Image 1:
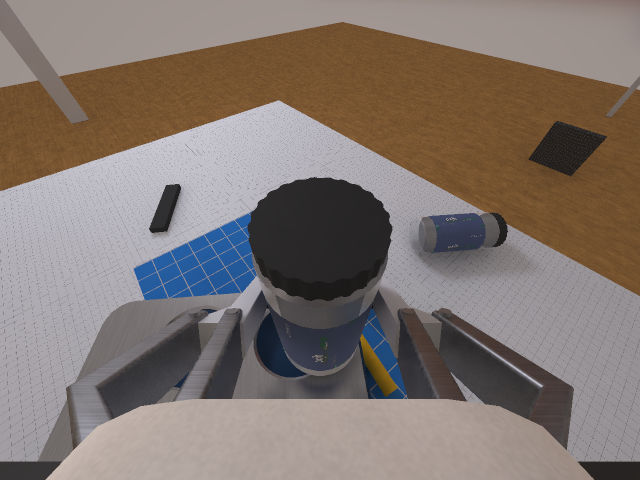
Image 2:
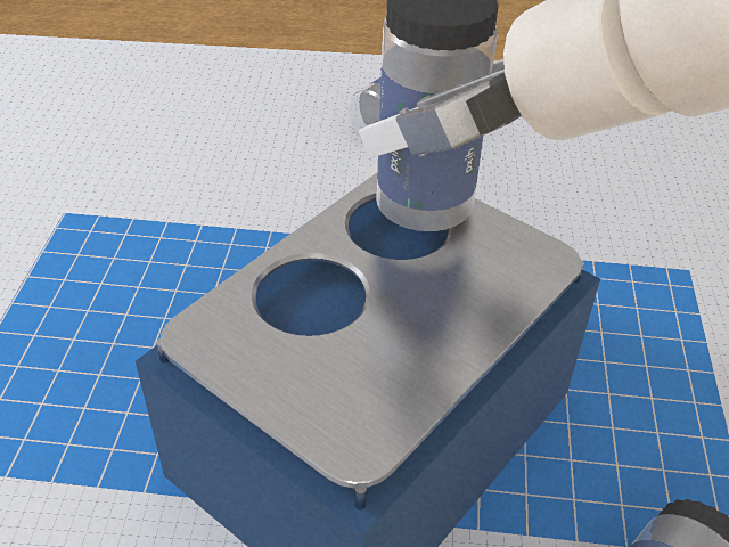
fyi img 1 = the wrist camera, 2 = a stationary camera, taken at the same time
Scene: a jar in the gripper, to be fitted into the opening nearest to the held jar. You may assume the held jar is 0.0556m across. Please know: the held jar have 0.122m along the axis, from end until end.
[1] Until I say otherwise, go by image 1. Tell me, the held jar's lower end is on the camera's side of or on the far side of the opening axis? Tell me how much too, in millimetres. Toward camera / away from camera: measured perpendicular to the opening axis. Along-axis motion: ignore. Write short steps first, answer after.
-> Image 1: leading end at (319, 334), opening at (293, 335)
Image 2: leading end at (424, 202), opening at (398, 223)
Let g be the gap along the axis, d the offset away from image 1's camera, and s the offset to the right in image 1
s ≈ 19.6 mm
In image 1 it looks -5.1 mm out along the axis: 0.34 g + 0.93 d - 0.13 s = -5.1
In image 2 it looks 12.9 mm out along the axis: 0.77 g + 0.34 d + 0.54 s = 12.9
Solving: g = 5.0 mm, d = -4.6 mm
Final answer: 4.6 mm to the camera's side
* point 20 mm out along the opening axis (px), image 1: (291, 325)
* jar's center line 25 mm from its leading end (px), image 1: (319, 321)
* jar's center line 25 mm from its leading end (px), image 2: (427, 166)
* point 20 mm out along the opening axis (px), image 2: (400, 195)
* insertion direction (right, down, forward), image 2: [-0.03, 0.72, 0.69]
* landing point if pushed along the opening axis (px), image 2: (424, 209)
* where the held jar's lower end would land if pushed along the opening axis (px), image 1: (319, 337)
